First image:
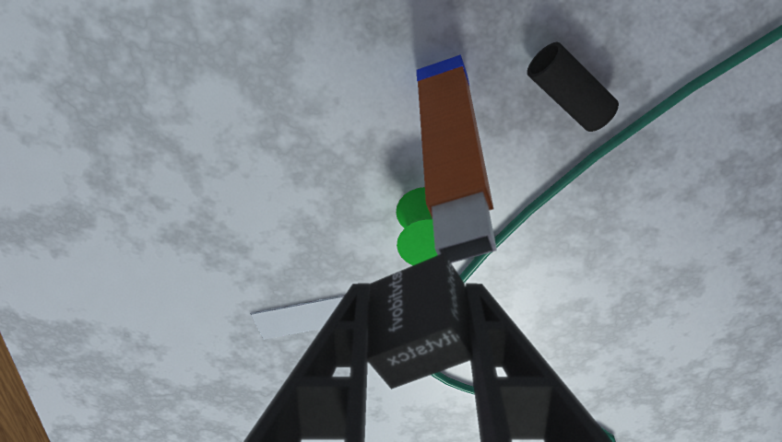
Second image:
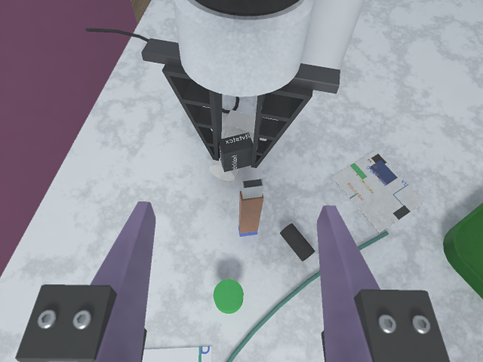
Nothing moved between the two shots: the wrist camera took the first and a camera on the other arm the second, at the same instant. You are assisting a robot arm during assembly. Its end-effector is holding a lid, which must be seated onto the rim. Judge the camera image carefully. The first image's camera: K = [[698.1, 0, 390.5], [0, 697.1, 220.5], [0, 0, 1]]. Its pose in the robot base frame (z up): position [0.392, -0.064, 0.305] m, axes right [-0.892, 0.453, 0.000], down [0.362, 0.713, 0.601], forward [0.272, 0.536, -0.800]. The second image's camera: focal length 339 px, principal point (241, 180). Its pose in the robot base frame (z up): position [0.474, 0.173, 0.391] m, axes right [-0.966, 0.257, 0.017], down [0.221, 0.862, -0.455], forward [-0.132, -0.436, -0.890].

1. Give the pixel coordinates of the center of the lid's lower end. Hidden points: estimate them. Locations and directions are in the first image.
(416, 283)

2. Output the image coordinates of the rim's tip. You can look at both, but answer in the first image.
(466, 249)

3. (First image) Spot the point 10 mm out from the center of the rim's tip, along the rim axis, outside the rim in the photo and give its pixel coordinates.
(469, 272)

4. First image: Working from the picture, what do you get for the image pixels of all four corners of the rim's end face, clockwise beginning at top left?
(435, 249), (490, 233), (496, 250), (442, 265)

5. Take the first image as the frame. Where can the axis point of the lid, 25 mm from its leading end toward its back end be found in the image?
(419, 355)

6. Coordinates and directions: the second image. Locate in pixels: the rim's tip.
(252, 183)

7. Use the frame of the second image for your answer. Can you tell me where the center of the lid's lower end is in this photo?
(236, 162)

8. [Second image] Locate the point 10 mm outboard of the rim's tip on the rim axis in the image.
(253, 177)

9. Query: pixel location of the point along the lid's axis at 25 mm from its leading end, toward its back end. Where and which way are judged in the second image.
(236, 143)

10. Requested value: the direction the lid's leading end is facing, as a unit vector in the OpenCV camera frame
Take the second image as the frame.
[-0.02, 0.46, 0.89]

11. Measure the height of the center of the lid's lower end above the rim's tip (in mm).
19.7 mm

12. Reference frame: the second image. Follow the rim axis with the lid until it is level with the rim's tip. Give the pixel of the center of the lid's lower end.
(236, 174)

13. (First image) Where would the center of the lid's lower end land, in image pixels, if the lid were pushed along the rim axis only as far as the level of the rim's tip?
(414, 236)

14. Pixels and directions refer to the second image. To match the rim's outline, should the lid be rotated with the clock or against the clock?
with

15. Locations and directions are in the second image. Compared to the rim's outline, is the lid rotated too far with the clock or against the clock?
against

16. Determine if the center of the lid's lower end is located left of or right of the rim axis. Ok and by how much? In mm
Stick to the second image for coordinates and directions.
Left, 13.8 mm

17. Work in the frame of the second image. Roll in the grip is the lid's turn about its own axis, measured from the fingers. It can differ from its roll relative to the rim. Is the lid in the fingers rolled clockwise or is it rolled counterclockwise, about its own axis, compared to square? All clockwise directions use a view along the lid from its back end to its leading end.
Counterclockwise

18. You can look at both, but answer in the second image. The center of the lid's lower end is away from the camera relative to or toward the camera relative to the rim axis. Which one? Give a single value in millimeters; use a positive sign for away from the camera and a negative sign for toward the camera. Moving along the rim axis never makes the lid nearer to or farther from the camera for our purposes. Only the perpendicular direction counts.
7.2
